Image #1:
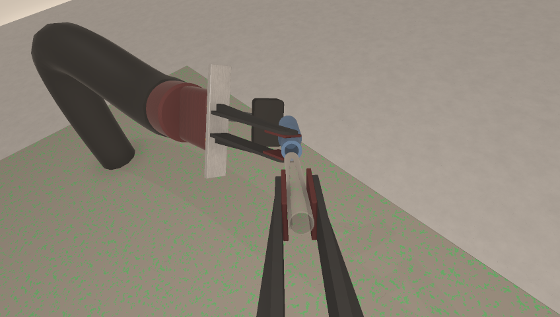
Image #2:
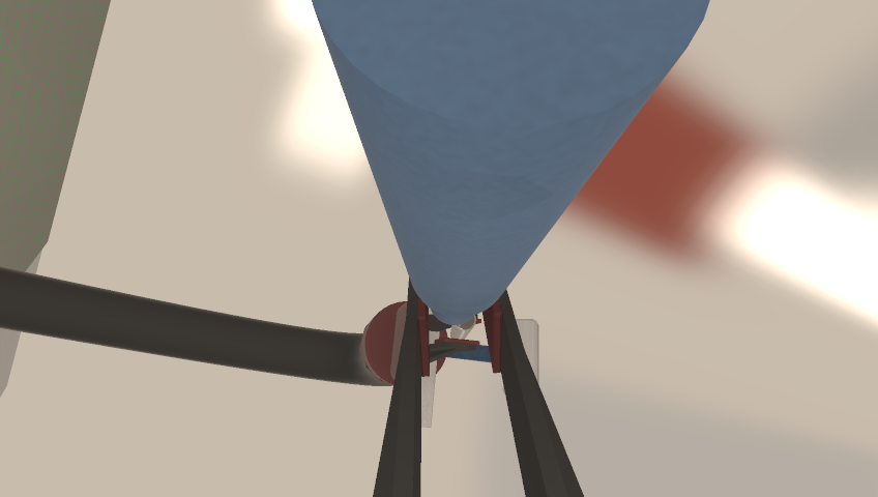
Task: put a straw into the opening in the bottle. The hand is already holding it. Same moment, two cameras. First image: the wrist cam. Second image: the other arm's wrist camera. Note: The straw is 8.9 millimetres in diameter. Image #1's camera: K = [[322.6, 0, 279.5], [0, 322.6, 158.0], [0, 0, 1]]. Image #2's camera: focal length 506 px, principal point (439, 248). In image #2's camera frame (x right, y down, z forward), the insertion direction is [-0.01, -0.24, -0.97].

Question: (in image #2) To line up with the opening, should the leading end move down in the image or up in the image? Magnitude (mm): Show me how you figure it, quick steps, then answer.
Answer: Leading end at (464, 319), opening at (454, 299)
Gap along the axis ≈ 44.2 mm
Pushed straight in, it lands at (470, 304)
Its miss has a component of 5.4 px down in the image
Scale that way ≈ 3.3 px/mm
Offset = 5.4 / 3.3 = 1.6 mm
Final answer: Up, 1.6 mm
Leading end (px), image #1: (291, 159)
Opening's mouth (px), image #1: (291, 150)
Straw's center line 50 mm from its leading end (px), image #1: (295, 186)
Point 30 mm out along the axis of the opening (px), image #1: (293, 161)
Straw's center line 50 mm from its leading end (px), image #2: (460, 329)
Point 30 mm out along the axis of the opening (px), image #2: (452, 311)
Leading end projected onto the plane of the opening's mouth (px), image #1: (289, 144)
